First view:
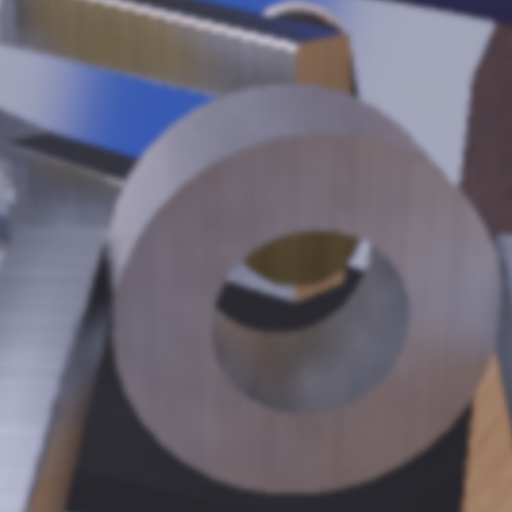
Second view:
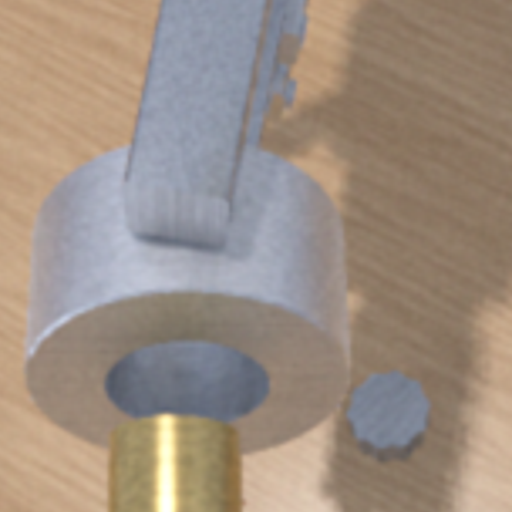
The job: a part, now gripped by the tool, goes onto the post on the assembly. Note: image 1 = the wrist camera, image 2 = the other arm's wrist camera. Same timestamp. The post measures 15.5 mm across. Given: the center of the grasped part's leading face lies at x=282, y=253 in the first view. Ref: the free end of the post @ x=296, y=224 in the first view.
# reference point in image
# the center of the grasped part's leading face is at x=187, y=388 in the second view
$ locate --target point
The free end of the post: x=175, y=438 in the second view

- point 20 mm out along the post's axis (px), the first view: x=295, y=292
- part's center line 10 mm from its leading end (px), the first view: x=297, y=288
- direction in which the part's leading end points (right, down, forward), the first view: [-0.16, -0.40, 0.90]
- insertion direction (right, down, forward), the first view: [0.00, -0.40, 0.92]
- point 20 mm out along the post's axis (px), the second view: x=175, y=278
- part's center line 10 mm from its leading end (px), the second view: x=187, y=314
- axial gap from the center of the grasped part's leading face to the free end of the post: 6 mm
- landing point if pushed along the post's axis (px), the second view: x=187, y=434
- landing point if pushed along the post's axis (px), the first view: x=283, y=235
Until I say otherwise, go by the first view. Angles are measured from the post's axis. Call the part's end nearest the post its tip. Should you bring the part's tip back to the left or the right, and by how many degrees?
The right, 9.2°
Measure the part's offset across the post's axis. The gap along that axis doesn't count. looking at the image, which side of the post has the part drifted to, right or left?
left
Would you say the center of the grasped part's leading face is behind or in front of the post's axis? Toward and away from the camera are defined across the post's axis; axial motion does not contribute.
behind
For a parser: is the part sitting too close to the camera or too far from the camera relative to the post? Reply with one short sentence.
It is too far from the camera.
